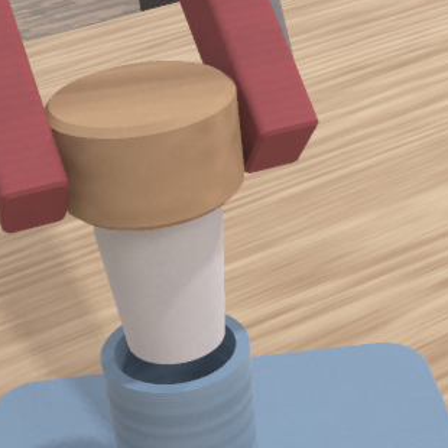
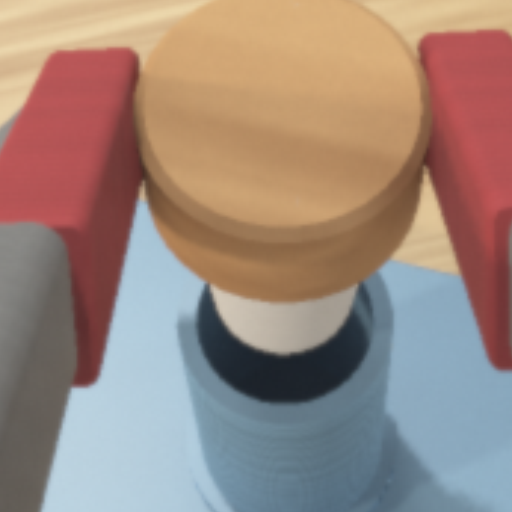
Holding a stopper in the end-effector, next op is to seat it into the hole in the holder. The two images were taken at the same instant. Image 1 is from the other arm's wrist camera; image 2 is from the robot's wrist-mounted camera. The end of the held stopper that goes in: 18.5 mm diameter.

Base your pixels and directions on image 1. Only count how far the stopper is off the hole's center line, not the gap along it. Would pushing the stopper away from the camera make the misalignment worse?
No
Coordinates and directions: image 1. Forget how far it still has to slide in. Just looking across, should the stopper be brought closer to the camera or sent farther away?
farther away
